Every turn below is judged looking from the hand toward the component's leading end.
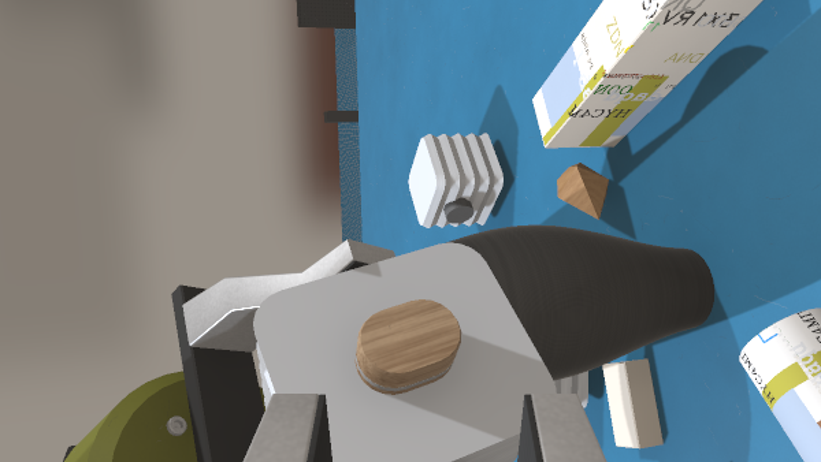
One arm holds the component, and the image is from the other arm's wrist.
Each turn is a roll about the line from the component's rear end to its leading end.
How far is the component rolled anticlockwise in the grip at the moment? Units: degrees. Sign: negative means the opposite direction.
-6
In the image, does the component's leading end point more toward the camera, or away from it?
Toward
